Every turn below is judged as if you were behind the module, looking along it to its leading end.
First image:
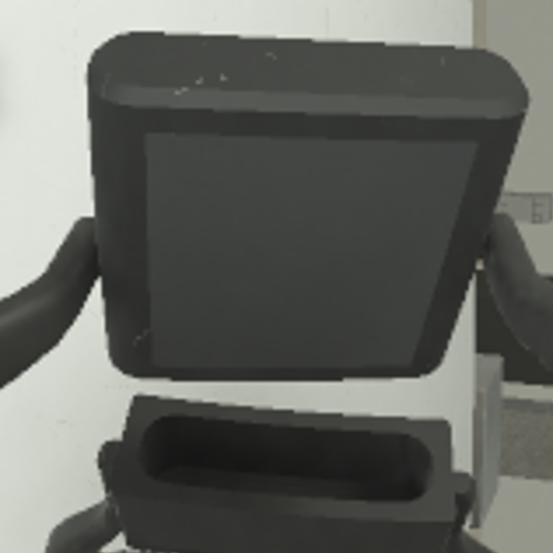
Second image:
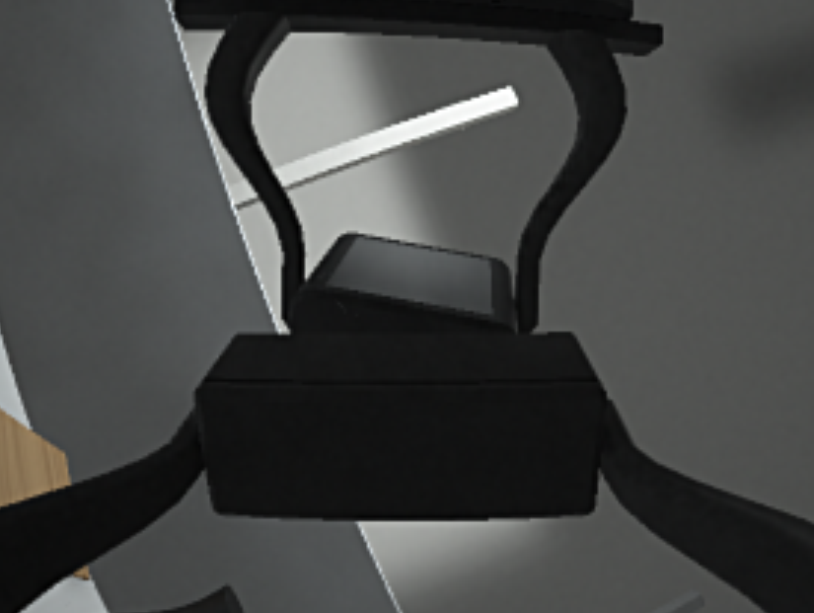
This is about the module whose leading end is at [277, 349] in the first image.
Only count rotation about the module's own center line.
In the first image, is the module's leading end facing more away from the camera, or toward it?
away

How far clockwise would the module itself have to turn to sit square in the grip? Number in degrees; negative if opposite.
6

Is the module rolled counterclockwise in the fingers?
yes
